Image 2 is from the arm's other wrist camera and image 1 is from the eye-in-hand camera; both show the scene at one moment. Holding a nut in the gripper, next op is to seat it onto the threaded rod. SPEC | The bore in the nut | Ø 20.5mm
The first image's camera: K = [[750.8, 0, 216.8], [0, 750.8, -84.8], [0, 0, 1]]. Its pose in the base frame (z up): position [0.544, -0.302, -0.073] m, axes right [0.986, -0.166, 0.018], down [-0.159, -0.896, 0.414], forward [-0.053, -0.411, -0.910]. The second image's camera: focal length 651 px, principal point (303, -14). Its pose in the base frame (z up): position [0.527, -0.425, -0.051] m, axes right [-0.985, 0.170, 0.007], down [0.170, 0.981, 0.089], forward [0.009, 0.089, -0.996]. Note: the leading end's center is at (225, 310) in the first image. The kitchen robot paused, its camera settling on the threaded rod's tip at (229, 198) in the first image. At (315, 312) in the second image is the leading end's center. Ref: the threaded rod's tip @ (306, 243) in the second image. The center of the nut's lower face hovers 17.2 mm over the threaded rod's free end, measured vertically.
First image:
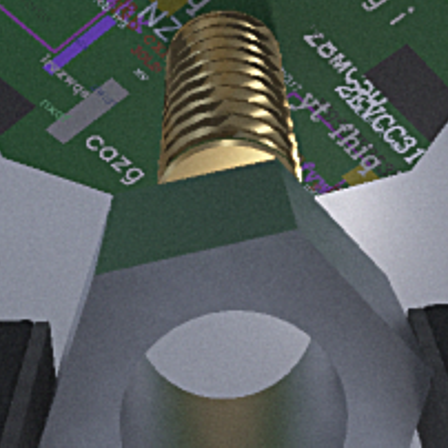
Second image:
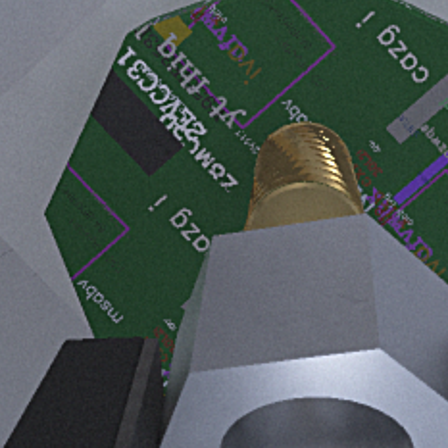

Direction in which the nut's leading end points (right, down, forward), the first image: [-0.03, -0.06, 1.00]
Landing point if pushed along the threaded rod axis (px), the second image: (312, 247)
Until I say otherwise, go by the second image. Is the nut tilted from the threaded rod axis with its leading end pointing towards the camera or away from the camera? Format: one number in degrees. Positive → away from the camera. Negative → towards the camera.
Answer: -21
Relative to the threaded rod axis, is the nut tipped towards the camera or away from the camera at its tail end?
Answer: Away
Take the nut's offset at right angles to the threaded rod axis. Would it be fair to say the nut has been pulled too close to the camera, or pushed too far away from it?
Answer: pushed
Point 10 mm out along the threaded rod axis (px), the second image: (306, 278)
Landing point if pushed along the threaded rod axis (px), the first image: (222, 195)
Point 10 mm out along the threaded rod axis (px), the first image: (232, 261)
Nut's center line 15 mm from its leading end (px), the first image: (233, 405)
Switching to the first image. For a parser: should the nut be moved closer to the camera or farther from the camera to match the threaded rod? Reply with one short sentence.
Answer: It should be moved farther from the camera.
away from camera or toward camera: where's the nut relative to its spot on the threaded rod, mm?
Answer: toward camera, 0.7 mm
